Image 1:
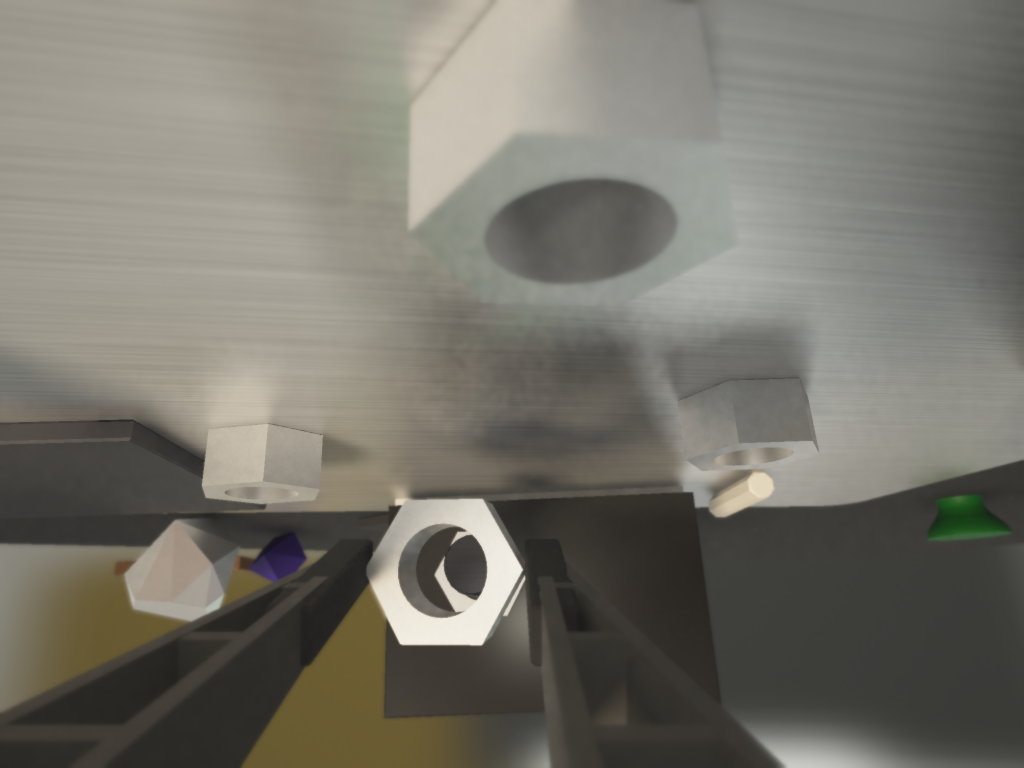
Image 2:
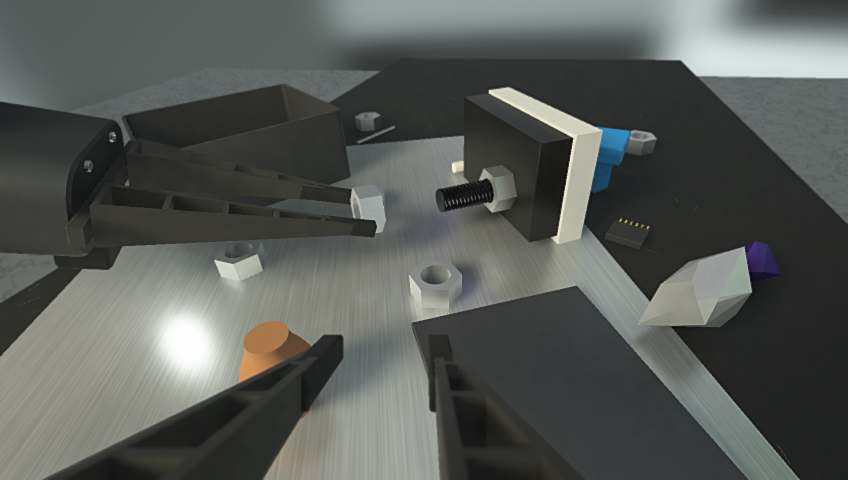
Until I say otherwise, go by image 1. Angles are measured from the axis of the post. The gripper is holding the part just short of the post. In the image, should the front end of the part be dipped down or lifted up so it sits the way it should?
down
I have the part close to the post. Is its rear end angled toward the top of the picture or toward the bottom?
Bottom
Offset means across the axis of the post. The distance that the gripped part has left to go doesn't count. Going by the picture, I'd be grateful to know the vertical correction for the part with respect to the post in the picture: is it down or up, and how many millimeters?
Up, 3.9 mm
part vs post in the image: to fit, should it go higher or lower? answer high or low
high
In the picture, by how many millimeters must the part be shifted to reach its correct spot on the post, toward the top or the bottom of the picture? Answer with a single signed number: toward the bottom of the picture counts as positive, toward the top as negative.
-3.9 mm
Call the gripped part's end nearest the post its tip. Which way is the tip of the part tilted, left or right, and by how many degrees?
Right, 4.5 degrees
